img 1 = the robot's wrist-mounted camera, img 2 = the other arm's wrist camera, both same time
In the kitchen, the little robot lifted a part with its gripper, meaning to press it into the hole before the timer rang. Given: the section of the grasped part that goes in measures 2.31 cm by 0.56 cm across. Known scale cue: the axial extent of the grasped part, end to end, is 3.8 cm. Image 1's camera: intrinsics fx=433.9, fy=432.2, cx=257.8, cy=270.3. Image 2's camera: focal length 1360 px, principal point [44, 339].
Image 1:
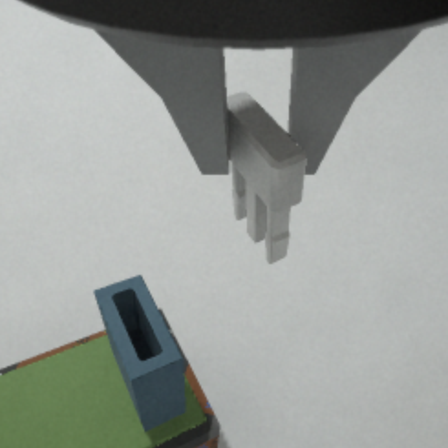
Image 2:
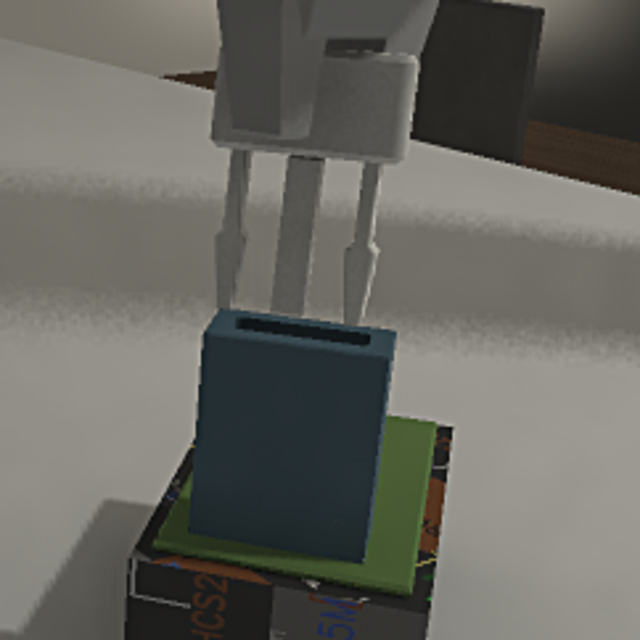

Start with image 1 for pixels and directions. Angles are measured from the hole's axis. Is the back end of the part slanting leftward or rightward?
It slants leftward.

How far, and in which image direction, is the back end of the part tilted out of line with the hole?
7° to the left

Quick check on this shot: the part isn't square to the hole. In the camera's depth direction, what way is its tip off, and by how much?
Away from the camera, 3°

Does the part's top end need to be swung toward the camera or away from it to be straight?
The top end needs to be swung away from the camera.

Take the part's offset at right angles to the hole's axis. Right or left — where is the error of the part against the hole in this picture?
Right

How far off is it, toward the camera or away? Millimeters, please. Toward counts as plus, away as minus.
-19.0 mm

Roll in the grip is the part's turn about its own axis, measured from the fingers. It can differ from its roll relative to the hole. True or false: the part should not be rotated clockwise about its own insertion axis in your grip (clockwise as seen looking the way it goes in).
False

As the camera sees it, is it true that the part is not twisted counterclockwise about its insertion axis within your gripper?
No
